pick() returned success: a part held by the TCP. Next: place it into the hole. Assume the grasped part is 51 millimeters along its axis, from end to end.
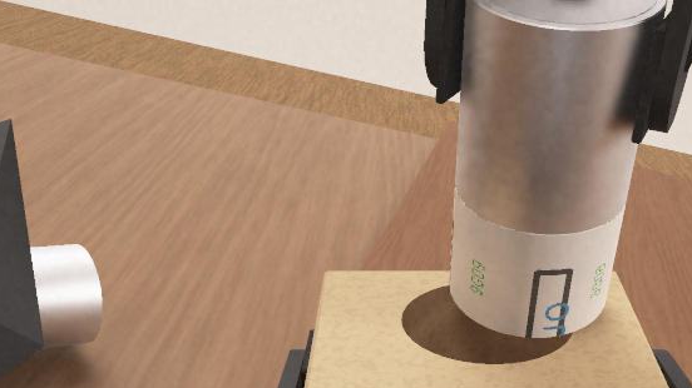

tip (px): (527, 288)
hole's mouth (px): (487, 319)
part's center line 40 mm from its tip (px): (557, 59)
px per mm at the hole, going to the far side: 2.9
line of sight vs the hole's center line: 61.7°
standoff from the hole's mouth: 3 mm
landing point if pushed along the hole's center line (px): (525, 306)
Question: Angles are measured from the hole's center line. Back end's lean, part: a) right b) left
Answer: a
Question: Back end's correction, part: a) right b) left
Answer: b
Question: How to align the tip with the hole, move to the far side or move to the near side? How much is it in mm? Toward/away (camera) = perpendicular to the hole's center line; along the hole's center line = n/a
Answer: near side, 6 mm
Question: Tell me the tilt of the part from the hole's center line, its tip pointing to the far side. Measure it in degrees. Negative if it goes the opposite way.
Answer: 11.7
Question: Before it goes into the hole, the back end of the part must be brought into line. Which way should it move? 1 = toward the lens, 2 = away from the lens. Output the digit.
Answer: 2
